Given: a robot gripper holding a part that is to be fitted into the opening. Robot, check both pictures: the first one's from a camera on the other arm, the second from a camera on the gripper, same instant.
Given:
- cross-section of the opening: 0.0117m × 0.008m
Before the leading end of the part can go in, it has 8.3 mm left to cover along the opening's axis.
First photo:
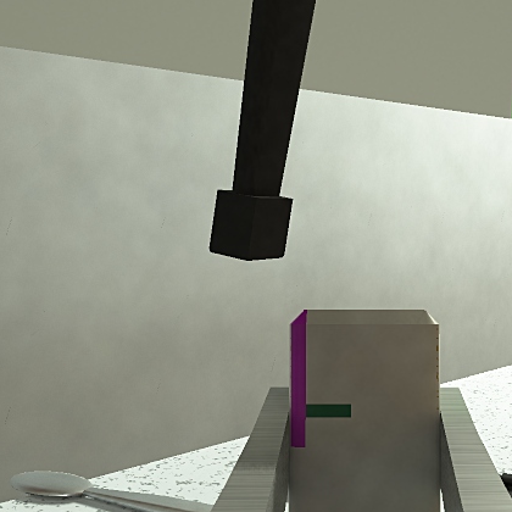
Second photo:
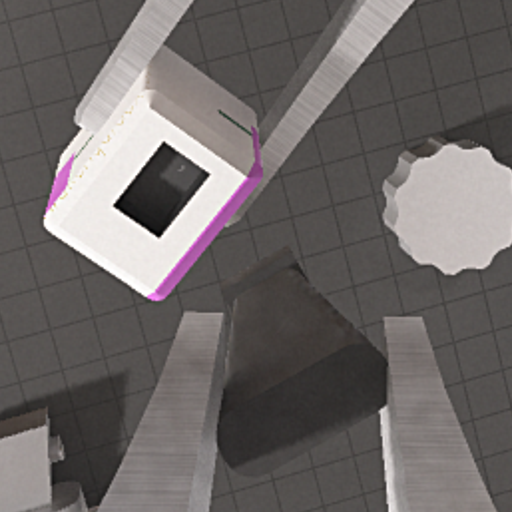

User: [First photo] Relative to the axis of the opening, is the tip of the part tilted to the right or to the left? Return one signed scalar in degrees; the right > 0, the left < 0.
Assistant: -9
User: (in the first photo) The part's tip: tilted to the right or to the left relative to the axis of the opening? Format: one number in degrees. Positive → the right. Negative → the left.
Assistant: -9
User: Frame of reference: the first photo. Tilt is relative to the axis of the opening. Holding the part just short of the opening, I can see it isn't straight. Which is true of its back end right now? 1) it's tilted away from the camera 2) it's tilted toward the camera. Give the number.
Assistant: 2
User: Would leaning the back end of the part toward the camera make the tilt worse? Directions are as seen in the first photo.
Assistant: Yes
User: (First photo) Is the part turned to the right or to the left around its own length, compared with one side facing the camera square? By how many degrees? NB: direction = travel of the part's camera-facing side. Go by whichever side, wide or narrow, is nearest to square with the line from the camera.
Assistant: left, 31 degrees
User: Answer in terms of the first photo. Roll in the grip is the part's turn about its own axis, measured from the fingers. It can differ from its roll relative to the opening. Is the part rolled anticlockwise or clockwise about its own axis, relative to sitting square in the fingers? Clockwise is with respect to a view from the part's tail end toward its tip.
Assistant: anticlockwise
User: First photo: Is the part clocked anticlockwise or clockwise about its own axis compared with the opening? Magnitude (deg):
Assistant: clockwise, 24 degrees
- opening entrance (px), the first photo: (365, 312)
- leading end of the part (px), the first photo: (247, 255)
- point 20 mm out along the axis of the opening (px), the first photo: (365, 175)
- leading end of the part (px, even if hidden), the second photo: (265, 284)
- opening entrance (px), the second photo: (161, 190)
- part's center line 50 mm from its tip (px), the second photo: (287, 353)
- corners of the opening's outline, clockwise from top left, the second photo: (163, 140), (211, 174), (159, 239), (111, 206)
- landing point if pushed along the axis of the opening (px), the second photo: (263, 260)
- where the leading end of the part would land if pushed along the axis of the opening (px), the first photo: (246, 311)
